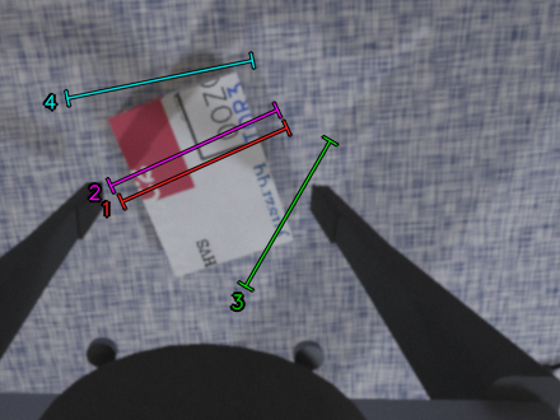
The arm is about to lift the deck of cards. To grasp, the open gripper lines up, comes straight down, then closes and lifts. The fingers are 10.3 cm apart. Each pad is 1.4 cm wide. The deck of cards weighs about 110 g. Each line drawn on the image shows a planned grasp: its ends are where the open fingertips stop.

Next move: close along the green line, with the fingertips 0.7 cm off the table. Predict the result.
It slips out as the fingers close.
